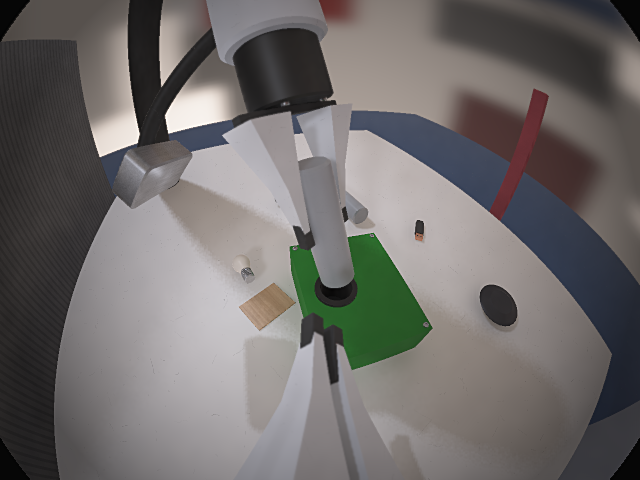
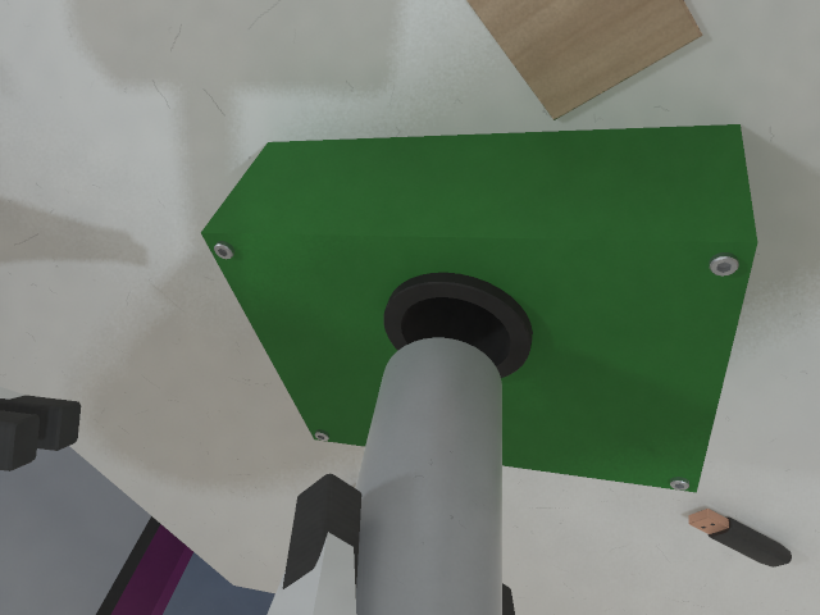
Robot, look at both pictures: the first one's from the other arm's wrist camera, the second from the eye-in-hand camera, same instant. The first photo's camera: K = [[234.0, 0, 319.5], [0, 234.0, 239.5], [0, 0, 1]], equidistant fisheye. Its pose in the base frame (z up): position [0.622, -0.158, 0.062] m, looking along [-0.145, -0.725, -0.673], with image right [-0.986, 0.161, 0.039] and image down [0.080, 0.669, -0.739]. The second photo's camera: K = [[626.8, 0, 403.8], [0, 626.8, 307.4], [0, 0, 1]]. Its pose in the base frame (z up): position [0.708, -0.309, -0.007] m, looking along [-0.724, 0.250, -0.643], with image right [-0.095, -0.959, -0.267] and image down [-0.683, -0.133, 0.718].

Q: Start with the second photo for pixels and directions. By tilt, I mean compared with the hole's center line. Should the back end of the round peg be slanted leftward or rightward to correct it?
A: It should be slanted leftward.
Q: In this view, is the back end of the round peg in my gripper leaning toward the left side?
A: No
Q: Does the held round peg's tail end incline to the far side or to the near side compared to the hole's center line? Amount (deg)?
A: 16° to the near side
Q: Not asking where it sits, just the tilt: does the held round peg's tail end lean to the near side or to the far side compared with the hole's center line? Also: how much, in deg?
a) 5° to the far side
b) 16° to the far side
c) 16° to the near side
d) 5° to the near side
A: c
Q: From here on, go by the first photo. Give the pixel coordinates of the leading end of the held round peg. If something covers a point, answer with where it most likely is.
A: [337, 276]
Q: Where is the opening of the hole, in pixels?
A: [336, 287]
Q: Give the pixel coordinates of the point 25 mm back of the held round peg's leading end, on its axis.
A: [332, 255]
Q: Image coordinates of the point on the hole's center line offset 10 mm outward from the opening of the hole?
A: [337, 280]
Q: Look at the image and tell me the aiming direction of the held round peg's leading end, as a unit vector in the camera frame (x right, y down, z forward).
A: [0.23, 0.79, 0.57]
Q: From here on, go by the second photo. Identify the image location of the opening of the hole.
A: [454, 336]
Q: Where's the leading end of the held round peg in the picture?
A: [442, 381]
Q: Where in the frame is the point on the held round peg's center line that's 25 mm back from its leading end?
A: [433, 453]
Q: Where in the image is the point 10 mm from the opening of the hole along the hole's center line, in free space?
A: [446, 365]
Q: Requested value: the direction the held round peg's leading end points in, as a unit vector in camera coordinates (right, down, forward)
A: [0.13, -0.54, 0.83]
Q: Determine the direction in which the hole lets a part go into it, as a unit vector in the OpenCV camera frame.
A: [0.27, -0.72, 0.64]
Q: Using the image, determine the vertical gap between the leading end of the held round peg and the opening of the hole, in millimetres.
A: 15.0
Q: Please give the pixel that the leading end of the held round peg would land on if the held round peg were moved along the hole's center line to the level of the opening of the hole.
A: [455, 336]
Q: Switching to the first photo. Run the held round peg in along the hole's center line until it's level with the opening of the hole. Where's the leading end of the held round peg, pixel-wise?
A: [336, 286]
